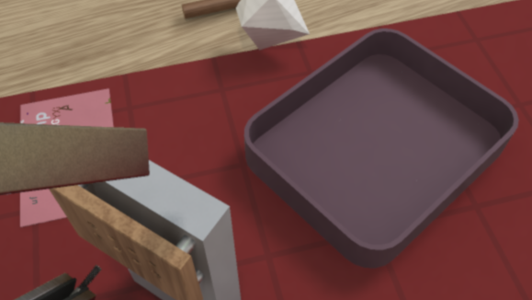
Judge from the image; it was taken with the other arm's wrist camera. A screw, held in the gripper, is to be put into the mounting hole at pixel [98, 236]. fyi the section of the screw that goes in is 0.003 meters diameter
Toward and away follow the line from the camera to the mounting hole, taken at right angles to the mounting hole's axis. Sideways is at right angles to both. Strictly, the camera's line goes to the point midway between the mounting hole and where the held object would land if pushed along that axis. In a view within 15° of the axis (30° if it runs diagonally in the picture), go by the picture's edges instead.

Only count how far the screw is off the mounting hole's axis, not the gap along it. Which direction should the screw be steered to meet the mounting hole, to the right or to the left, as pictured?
It should be steered to the left.

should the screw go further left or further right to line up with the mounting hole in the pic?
further left

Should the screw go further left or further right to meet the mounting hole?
left

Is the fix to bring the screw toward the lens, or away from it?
Toward the lens, 3.2 mm.

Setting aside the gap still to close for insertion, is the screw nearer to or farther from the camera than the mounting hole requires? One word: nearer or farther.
farther

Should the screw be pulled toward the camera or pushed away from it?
pulled
